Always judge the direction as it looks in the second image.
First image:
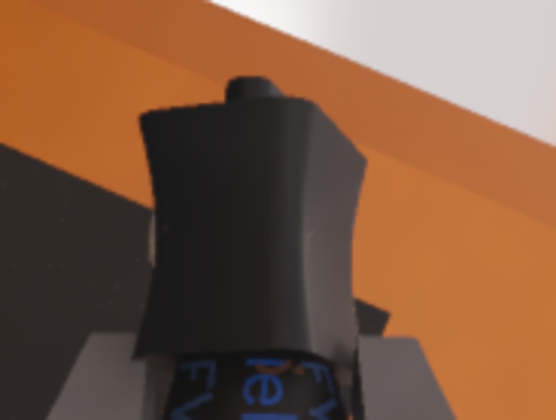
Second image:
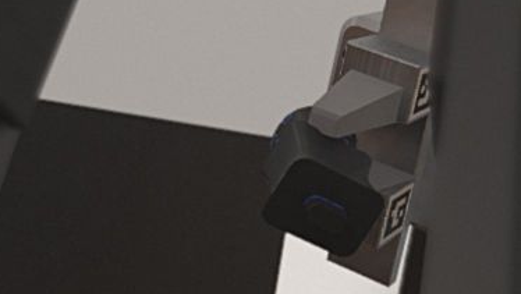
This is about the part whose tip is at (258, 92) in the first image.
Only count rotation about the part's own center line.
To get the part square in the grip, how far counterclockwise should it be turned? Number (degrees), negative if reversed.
20
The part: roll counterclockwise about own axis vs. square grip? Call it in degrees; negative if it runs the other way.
-20
